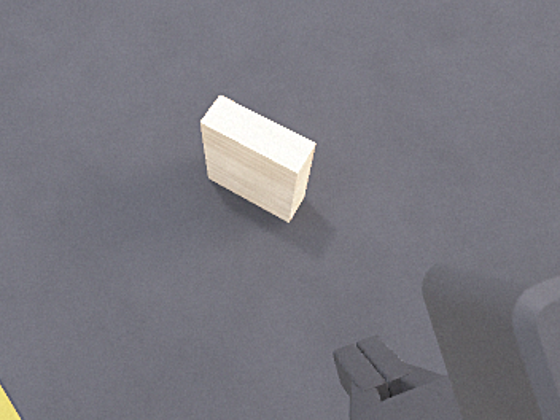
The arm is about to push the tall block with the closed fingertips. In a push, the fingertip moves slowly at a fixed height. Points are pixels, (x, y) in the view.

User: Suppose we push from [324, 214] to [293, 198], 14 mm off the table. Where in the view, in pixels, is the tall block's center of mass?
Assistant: [256, 162]

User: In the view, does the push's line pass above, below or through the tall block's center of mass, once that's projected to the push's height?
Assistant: Through it

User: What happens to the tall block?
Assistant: It slides along with almost no turn.
